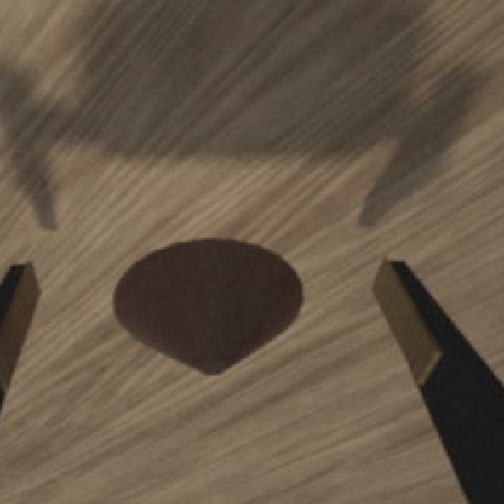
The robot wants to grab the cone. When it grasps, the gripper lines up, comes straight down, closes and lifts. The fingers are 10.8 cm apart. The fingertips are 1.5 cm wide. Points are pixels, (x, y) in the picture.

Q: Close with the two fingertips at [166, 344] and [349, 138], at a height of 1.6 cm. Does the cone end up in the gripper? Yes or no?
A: No
